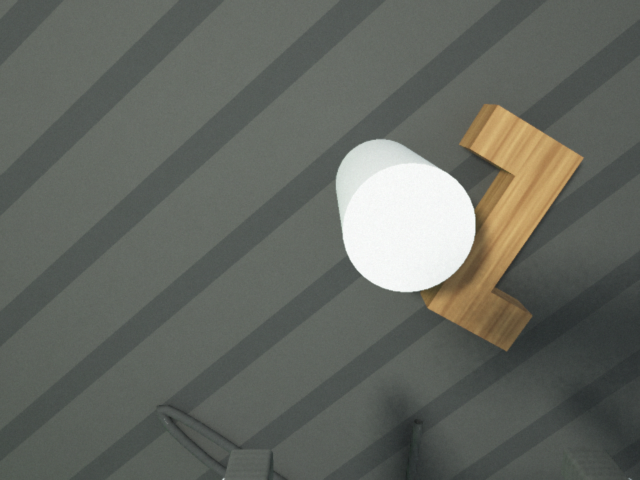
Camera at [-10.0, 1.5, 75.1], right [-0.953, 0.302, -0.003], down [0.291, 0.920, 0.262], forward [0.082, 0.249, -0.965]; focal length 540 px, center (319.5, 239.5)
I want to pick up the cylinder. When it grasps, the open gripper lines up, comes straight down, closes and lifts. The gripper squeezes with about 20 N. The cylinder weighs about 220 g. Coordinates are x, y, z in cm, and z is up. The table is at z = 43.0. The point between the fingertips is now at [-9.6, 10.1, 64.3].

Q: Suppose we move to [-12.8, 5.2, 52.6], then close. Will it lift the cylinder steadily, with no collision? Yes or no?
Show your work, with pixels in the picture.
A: Open fingertips: [330, 160] and [492, 159]
Their height above the table: 9.6 cm
Way in: clear.
The fingers overlap it by 1.6 cm from their tips.
They only catch its edge, so the first finger pushes it aside.
Answer: No

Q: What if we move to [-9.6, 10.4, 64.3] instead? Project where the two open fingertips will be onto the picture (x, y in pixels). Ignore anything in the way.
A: [277, 472] and [563, 471]

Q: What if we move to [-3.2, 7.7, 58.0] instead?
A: [90, 332] and [284, 331]

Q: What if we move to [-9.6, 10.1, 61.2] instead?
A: [282, 390] and [514, 389]

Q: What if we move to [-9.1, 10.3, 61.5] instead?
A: [266, 409] and [501, 407]

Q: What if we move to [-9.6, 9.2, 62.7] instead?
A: [267, 393] and [528, 391]

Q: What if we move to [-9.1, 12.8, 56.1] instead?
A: [300, 385] and [470, 384]
